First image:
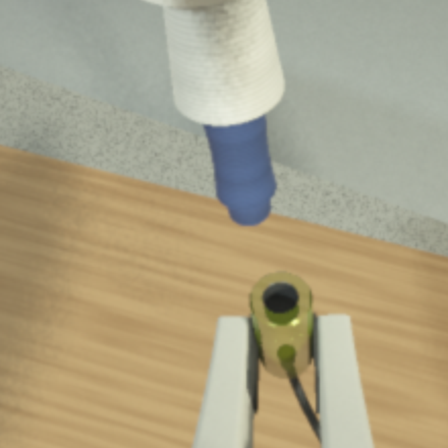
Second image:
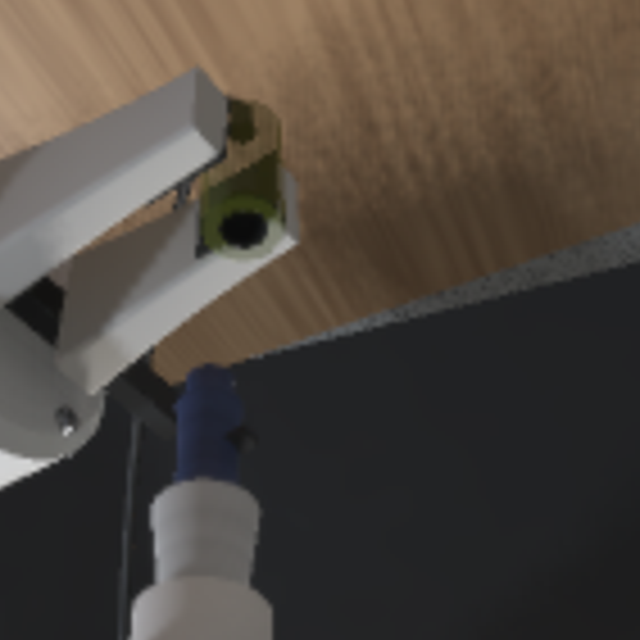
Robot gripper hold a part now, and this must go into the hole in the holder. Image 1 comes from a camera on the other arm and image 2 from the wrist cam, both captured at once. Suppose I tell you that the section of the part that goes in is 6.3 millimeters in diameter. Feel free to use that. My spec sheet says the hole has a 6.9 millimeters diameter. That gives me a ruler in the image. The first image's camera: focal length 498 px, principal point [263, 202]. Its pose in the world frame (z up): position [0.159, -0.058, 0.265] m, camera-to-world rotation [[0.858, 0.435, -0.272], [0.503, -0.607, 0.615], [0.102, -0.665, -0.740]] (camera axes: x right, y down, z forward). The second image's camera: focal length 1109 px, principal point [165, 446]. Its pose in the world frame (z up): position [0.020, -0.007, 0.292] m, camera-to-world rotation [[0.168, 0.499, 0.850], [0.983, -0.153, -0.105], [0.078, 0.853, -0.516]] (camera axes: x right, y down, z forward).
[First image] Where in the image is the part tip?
[250, 210]
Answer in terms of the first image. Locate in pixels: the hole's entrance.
[280, 297]
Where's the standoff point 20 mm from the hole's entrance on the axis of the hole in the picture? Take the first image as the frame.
[273, 232]
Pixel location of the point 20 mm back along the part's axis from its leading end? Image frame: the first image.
[230, 97]
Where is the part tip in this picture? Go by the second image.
[210, 379]
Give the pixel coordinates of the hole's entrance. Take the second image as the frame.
[243, 229]
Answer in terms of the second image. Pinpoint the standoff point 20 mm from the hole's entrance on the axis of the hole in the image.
[245, 326]
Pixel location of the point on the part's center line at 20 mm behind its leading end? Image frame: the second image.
[206, 504]
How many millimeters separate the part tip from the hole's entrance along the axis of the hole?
30 mm
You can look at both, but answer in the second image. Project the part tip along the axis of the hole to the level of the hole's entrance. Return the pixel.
[212, 230]
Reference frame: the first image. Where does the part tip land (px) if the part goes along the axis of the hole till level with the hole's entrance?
[266, 314]
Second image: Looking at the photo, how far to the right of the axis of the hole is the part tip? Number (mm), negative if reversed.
-5
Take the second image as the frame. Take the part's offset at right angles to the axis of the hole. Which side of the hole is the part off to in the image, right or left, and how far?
Left, 5 mm
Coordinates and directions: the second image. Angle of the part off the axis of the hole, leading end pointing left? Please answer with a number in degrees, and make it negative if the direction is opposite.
-1
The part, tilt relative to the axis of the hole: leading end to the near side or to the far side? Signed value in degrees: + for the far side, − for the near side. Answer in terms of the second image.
0
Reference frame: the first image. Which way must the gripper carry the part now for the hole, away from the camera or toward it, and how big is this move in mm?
Away from the camera, 3 mm.
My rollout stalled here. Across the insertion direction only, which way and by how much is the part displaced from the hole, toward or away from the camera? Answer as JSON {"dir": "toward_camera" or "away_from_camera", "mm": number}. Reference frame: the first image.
{"dir": "toward_camera", "mm": 3}
